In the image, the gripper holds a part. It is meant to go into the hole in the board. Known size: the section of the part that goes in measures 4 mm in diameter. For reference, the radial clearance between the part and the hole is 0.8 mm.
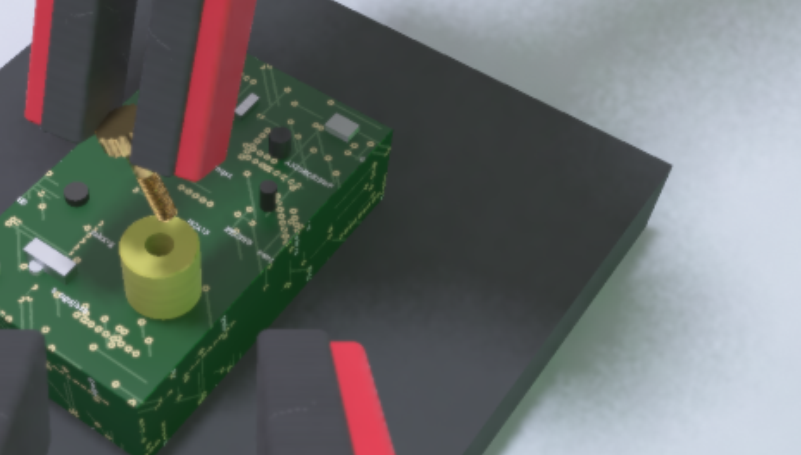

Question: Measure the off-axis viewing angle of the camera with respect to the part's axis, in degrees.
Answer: 54°

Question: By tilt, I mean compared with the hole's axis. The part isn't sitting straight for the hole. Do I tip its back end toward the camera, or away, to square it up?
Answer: Toward

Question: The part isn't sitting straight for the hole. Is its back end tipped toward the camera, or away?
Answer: Away

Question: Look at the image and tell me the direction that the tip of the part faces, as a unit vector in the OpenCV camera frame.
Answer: [0.34, 0.67, 0.66]

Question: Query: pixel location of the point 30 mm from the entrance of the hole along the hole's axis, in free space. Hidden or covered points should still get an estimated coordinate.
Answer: (148, 134)

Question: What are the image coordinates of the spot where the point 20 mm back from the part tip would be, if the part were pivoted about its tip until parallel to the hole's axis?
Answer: (161, 140)

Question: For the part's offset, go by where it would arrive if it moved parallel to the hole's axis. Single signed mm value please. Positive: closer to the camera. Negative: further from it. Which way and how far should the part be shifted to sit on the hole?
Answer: 1.5

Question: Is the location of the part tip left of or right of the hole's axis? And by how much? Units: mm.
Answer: Right, 2.0 mm

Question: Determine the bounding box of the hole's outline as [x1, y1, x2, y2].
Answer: [144, 232, 174, 256]

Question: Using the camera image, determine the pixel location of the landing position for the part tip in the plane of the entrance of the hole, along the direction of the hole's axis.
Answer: (169, 237)

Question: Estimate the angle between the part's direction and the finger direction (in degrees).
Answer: 32°

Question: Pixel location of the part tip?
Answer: (167, 215)

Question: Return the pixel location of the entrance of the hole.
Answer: (159, 244)
